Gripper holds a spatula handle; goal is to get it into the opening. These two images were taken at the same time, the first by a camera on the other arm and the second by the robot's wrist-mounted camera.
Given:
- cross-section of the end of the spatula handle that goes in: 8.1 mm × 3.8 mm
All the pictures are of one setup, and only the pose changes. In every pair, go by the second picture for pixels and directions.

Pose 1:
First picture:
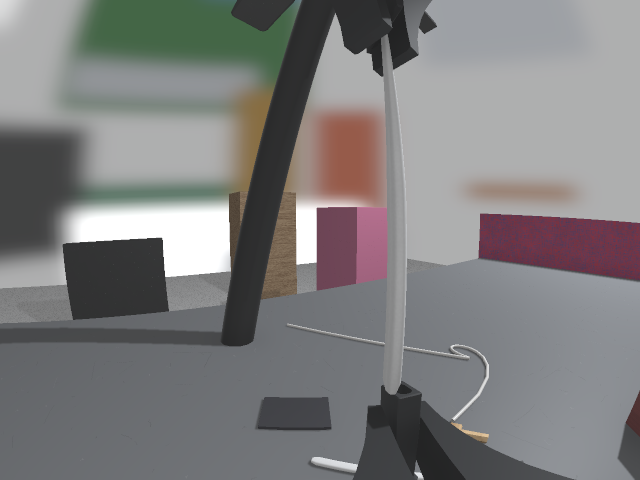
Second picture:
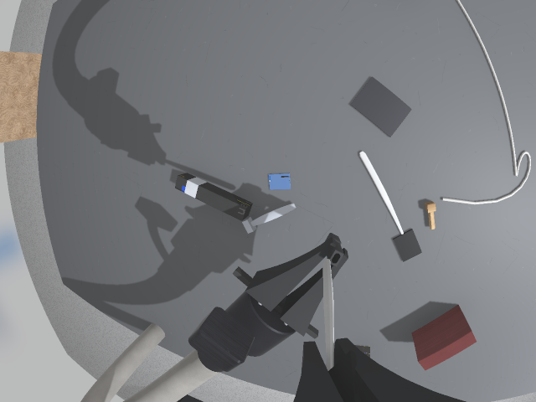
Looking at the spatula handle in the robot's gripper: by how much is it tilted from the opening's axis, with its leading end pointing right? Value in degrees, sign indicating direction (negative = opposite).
2

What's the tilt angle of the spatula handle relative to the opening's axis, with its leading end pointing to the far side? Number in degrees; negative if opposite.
-4

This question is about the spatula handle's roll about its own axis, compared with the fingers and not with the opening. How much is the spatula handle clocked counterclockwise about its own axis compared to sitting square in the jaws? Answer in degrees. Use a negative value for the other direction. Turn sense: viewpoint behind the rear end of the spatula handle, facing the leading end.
-27
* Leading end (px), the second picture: (326, 261)
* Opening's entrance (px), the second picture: (335, 258)

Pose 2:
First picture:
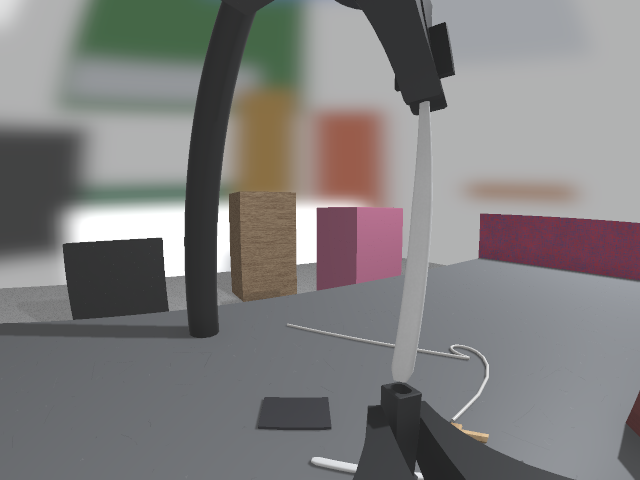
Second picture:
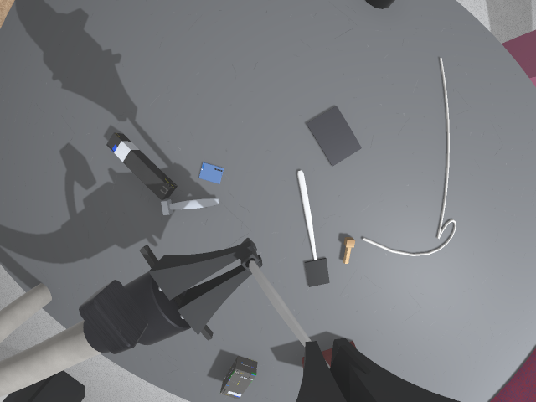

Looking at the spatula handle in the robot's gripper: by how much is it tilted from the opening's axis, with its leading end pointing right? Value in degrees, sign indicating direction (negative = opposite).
-9

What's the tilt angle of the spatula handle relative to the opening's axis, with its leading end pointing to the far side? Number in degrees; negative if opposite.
-8

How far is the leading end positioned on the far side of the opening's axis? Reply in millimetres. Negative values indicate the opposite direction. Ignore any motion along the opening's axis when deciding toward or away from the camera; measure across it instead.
-0.4

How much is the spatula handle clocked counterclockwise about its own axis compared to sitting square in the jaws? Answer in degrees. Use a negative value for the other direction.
-14
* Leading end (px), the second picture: (250, 263)
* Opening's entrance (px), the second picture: (250, 262)

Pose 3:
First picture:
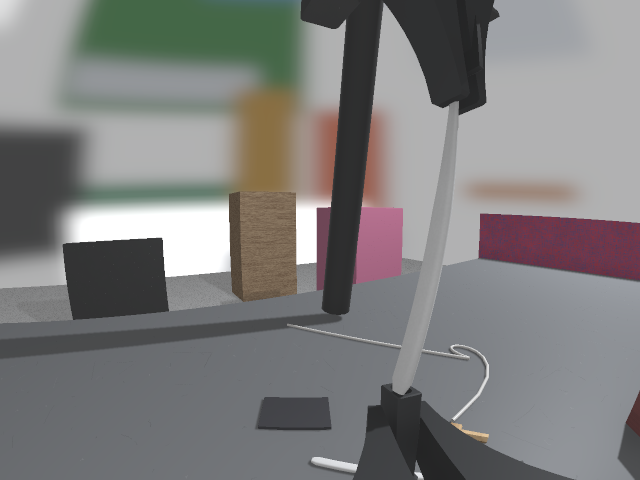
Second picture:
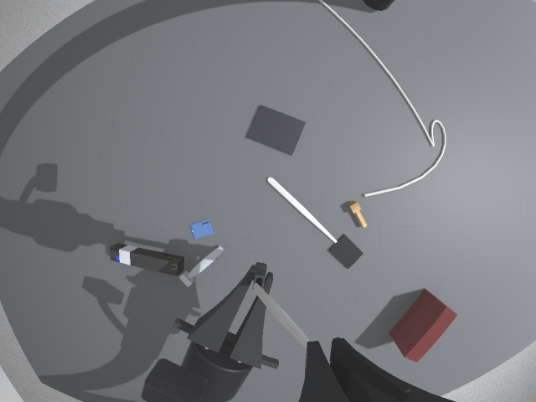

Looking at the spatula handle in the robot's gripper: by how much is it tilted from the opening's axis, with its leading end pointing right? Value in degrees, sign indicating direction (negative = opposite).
-17

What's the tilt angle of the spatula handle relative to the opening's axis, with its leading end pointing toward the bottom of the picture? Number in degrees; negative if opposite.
-3

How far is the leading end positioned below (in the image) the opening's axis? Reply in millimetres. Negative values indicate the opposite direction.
2.8

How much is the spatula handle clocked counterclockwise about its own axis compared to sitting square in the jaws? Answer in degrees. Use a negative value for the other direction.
-1
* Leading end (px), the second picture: (254, 286)
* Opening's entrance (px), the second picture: (258, 282)
